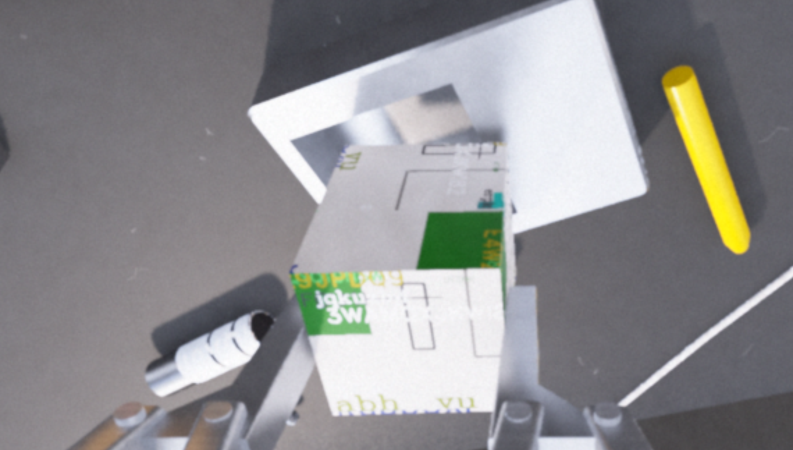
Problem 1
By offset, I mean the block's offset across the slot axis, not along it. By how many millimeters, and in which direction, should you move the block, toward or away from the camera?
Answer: 5.9 mm toward the camera
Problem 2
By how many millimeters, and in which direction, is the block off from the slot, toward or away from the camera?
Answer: 5.9 mm away from the camera
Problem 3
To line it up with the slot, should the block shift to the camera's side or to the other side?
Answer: the camera's side
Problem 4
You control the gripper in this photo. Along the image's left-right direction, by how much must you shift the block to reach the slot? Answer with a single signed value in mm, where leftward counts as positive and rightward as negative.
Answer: +7.2 mm
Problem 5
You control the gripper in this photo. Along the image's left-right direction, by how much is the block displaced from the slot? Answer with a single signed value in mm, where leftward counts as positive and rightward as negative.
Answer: -7.2 mm
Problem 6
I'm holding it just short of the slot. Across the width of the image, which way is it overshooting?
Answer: To the right.
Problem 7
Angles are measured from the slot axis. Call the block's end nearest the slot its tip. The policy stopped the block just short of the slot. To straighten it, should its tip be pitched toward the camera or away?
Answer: Its tip should be pitched toward the camera.
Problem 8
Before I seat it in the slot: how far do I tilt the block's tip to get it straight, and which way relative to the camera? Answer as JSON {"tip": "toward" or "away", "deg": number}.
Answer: {"tip": "toward", "deg": 9}
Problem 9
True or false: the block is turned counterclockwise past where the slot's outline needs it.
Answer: False
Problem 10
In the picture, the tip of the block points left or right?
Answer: right
